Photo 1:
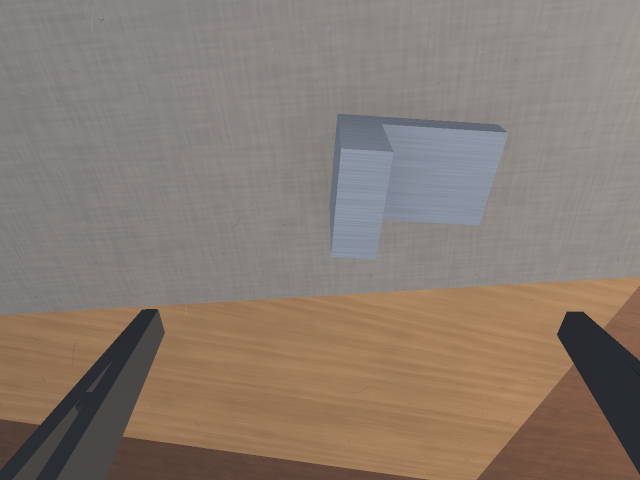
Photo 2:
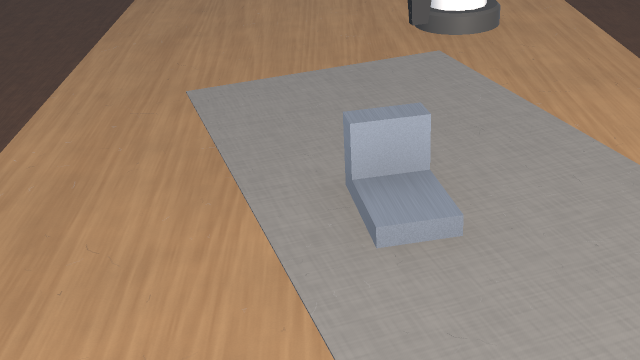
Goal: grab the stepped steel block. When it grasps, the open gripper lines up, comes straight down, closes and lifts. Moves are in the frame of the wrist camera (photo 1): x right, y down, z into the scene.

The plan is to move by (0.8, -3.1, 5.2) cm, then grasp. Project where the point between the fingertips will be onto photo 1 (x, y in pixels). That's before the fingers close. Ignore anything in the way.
(368, 215)

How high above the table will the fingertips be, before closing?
5.5 cm

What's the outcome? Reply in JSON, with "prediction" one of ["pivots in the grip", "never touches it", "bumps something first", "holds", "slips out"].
{"prediction": "never touches it"}

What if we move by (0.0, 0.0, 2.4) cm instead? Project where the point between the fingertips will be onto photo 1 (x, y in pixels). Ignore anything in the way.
(353, 306)

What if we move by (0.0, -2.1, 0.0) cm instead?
(359, 244)
